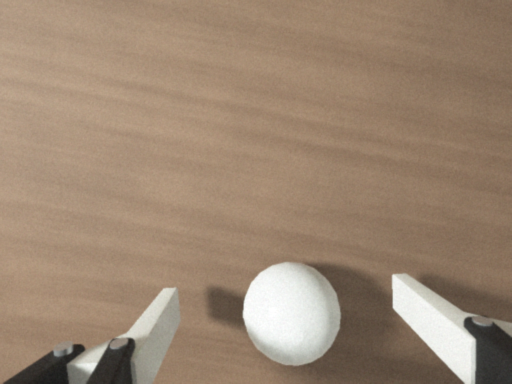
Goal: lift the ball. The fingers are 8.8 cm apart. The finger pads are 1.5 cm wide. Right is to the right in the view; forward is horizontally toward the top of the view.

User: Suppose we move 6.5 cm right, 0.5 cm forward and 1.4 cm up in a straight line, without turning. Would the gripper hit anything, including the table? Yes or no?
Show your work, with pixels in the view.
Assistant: Path of the gripper's tip: (286, 298) to (468, 302)
Height above the table: 1.4 cm to 2.8 cm
After 2.8 cm, a finger hits the ball at (245, 316).
Answer: Yes
